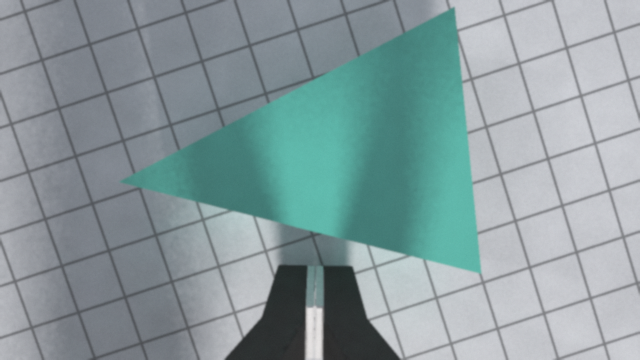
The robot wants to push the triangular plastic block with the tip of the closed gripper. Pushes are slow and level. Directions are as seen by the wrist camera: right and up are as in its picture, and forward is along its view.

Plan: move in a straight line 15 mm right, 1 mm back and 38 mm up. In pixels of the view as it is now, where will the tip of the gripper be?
[364, 171]

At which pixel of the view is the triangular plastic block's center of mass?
[347, 156]

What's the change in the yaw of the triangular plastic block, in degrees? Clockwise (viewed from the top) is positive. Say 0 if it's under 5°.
-13

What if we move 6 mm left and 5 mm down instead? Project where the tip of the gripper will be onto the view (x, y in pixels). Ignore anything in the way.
[296, 305]

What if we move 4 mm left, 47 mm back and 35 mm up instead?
[292, 180]

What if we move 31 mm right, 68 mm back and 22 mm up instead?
[540, 277]
